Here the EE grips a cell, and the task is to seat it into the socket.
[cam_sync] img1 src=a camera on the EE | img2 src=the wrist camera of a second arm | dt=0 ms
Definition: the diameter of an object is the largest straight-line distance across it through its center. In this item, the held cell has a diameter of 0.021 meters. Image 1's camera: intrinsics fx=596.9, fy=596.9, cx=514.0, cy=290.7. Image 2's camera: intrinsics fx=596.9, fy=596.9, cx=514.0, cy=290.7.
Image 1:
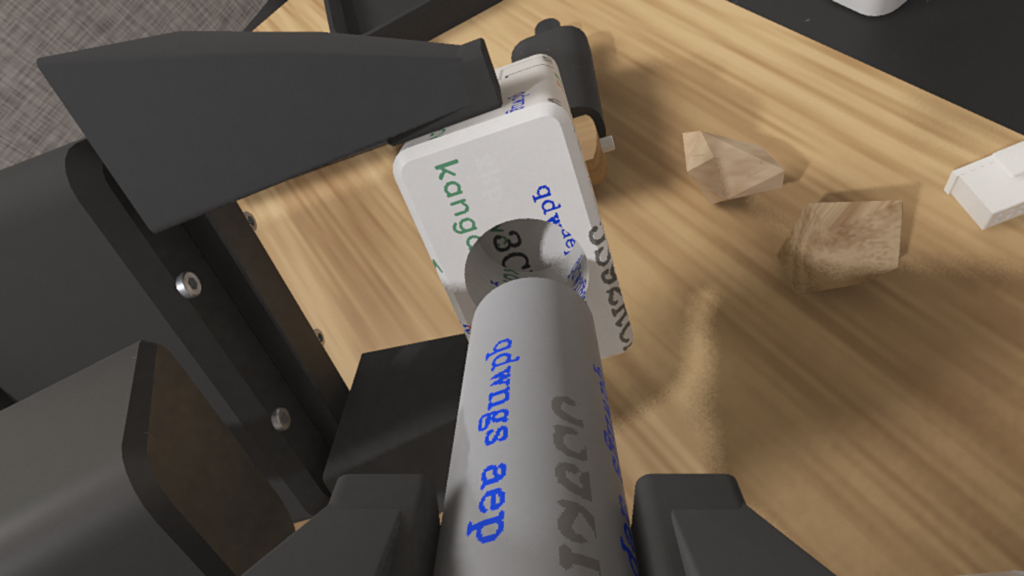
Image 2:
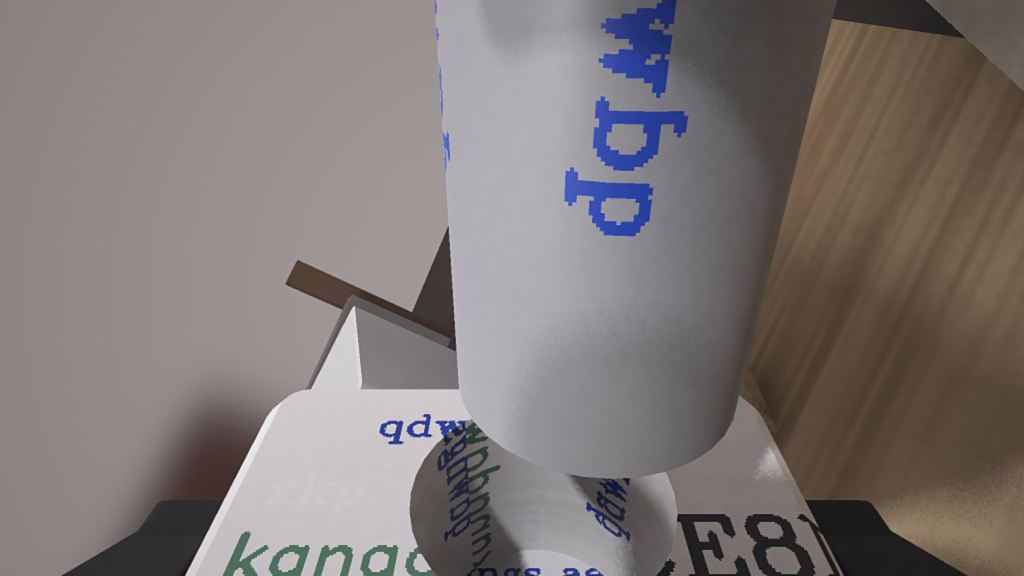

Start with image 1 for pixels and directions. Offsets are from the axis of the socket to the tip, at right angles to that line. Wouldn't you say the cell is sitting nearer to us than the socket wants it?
No
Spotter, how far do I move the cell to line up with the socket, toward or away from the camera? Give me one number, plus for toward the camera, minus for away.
+3.5 mm
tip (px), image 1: (533, 330)
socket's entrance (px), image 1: (526, 276)
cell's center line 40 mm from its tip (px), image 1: (535, 524)
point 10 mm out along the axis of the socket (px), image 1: (526, 303)
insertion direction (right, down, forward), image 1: [0.02, -0.49, 0.87]
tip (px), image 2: (594, 377)
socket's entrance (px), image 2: (542, 492)
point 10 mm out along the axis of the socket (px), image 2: (545, 407)
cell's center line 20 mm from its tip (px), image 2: (615, 117)
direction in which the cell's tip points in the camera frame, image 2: [0.00, 0.86, 0.51]
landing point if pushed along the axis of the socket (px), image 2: (584, 492)
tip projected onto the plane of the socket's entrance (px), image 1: (532, 292)
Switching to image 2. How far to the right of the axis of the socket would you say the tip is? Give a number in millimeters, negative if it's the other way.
+3.7
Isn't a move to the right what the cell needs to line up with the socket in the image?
No
